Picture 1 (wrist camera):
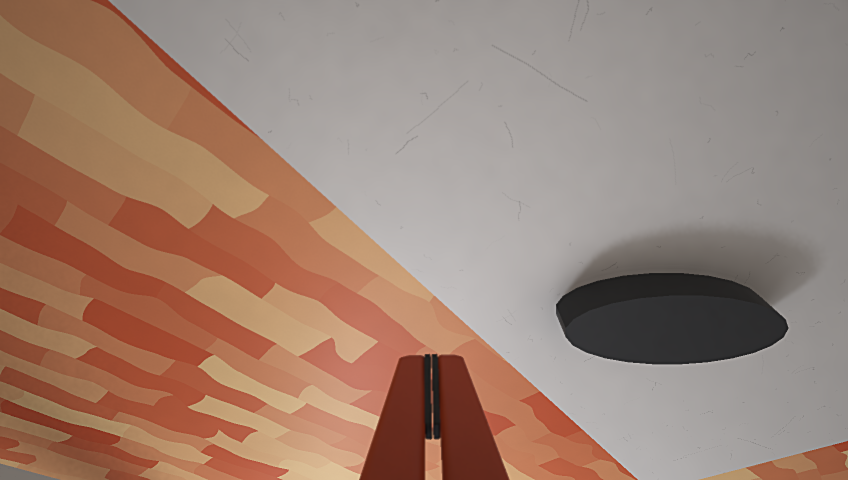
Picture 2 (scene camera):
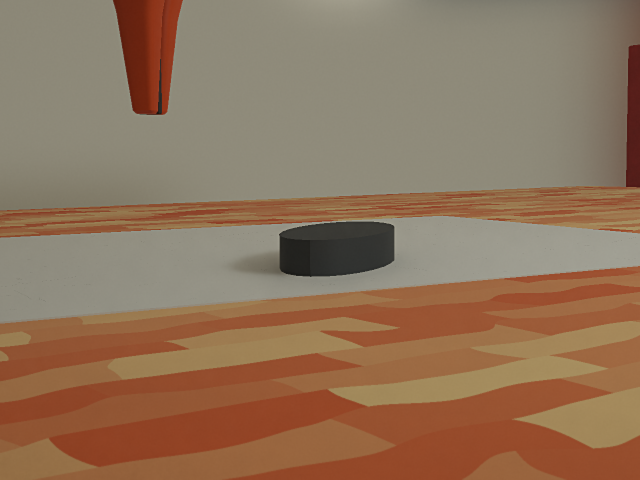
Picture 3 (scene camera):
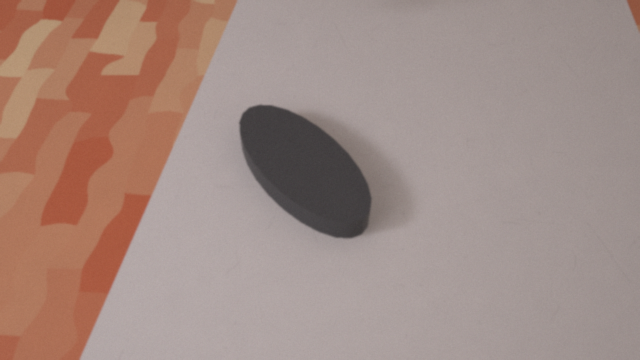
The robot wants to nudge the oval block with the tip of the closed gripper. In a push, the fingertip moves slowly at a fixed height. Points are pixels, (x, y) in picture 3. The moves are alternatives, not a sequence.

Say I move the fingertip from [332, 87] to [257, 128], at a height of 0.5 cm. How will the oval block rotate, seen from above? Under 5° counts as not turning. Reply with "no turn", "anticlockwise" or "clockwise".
anticlockwise

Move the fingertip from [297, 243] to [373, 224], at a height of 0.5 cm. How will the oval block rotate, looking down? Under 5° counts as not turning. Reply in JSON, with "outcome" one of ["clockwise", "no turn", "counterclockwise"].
{"outcome": "counterclockwise"}

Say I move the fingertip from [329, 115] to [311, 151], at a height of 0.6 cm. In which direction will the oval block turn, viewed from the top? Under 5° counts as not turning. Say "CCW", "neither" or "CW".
neither

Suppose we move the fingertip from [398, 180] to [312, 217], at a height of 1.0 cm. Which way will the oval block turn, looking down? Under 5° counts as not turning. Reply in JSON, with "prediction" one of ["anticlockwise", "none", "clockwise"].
{"prediction": "clockwise"}

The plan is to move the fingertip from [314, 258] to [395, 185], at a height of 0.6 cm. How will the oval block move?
It slides, and turns counterclockwise by about 40° (seen from above).

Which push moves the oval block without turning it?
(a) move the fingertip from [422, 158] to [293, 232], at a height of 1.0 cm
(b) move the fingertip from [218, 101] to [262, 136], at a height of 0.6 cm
(b)
